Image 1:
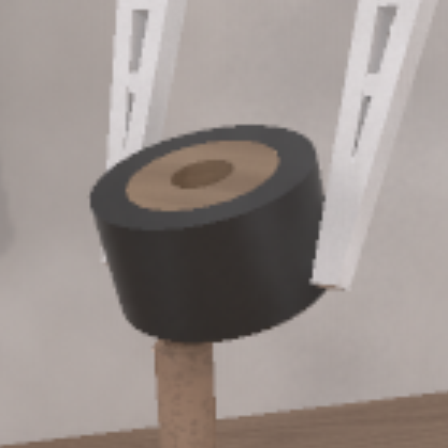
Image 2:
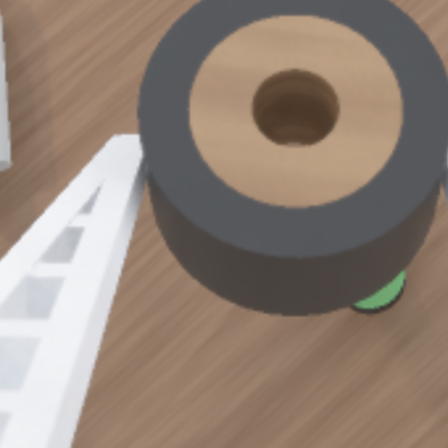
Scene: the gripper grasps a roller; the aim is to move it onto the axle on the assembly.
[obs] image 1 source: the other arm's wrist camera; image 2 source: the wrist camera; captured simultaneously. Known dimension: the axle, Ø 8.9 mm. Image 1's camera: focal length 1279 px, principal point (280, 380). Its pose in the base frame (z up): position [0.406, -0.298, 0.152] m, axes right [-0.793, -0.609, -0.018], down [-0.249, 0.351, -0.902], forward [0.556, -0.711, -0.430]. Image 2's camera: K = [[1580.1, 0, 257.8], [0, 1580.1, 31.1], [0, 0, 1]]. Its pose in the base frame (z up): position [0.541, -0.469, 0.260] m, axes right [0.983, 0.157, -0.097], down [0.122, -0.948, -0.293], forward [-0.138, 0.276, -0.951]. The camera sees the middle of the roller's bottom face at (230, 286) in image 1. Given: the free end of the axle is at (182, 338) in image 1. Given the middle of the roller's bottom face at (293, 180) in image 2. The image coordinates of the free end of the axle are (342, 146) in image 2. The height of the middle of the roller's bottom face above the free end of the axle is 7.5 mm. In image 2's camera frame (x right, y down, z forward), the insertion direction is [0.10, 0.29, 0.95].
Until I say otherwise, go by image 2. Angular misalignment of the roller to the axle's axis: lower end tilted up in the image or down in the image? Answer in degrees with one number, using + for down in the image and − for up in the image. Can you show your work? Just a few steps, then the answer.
Lower end at (293, 180)
10 mm back along its center line: (294, 143)
If it were straight, that would be at (286, 161)
The difference has a component of 18.3 px up in the image
At about 9.01 px/mm, that's 18.3 / 9.01 = 2.0 mm
Its upper end leans asin(2.0 / 10) = 12° that way, so its lower end points down in the image
So: +12
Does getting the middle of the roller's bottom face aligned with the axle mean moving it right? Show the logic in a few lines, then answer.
Lower end at (293, 180), axle at (342, 146)
Gap along the axis ≈ 7.5 mm
Pushed straight on, it lands at (298, 192)
Its miss has a component of 44.3 px left
Scale that way ≈ 8.38 px/mm
Offset = 44.3 / 8.38 = 5.3 mm
So: yes
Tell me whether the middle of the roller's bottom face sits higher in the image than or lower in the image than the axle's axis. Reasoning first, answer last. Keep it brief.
Lower end at (293, 180), axle at (342, 146)
Gap along the axis ≈ 7.5 mm
Pushed straight on, it lands at (298, 192)
Its miss has a component of 46.0 px down in the image
Scale that way ≈ 8.23 px/mm
Offset = 46.0 / 8.23 = 5.6 mm
So: lower
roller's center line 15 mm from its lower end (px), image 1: (208, 197)
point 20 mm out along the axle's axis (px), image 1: (175, 212)
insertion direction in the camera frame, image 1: [0.02, 0.90, 0.43]
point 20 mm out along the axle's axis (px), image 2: (333, 104)
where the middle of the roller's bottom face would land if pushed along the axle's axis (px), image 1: (231, 331)
